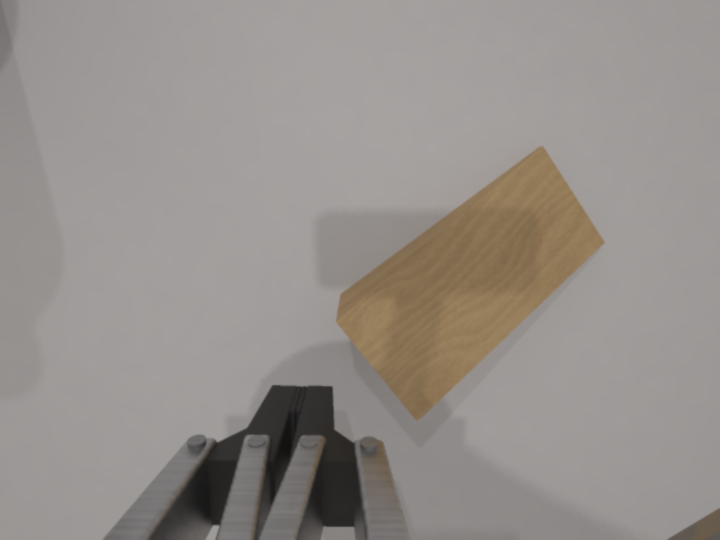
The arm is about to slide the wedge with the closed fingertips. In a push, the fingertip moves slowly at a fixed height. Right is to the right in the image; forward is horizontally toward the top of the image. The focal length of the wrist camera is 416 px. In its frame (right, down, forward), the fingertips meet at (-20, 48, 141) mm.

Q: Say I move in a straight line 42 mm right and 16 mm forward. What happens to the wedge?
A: It slides, and turns counterclockwise by about 15° (seen from above).
